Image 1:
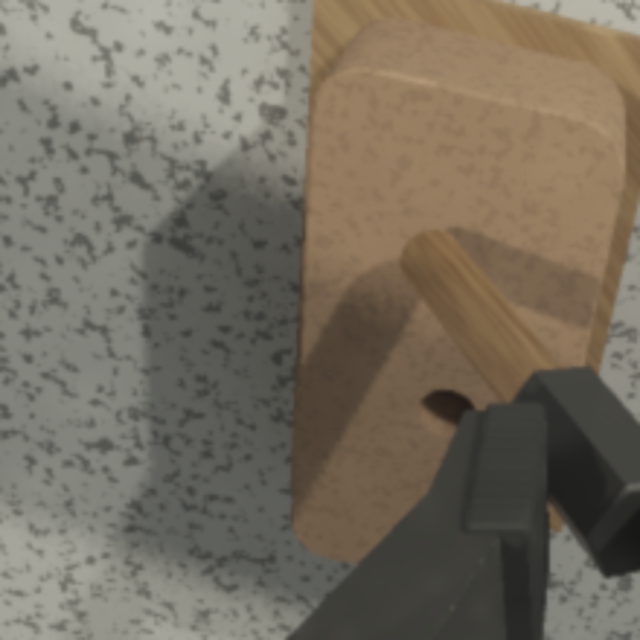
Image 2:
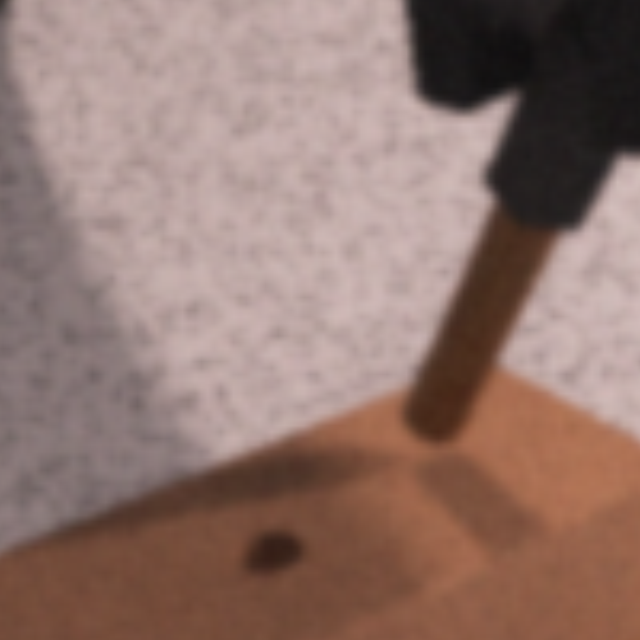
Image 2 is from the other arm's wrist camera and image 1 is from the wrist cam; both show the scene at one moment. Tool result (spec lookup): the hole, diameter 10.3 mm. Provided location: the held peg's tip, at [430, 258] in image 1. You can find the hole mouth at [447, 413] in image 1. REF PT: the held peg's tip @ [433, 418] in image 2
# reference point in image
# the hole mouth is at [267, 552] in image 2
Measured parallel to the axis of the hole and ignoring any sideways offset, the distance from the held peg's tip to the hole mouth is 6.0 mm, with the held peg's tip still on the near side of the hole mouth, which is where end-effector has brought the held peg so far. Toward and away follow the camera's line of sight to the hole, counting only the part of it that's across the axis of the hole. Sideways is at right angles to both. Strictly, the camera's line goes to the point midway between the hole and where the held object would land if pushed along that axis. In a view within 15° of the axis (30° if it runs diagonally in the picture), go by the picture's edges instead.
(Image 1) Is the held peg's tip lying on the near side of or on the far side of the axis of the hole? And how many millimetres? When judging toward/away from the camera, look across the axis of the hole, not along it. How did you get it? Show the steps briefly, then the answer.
Image 1: tip at [430, 258], hole at [447, 413]
Image 2: tip at [433, 418], hole at [267, 552]
Let g be the gap along the axis, d the offset away from image 1's camera, and s the offset to the right in image 1
s ≈ -8.9 mm
In image 1 it looks -23.1 mm out along the axis: 0.58 g + 0.81 d + 0.03 s = -23.1
In image 2 it looks 16.6 mm out along the axis: 0.84 g - 0.22 d - 0.49 s = 16.6
Solving: g = 6.1 mm, d = -32.5 mm
=> near side, 32.5 mm
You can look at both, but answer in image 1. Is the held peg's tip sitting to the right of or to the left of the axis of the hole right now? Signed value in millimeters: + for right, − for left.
-8.9
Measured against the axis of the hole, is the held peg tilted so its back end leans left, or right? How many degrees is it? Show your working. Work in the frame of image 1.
Tip at [430, 258]
50 mm back along its center line: [569, 432]
If it were straight, that would be at [372, 446]
The difference has a component of 187.8 px right
At about 8.21 px/mm, that's 187.8 / 8.21 = 22.9 mm
Its back end leans asin(22.9 / 50) = 27° that way, so its tip points left
=> right, 27°
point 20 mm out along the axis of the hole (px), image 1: [431, 482]
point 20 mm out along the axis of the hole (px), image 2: [253, 423]
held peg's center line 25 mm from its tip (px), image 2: [488, 300]
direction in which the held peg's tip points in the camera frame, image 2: [-0.25, 0.53, 0.81]
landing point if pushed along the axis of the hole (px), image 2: [434, 454]
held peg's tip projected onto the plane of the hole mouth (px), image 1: [436, 241]
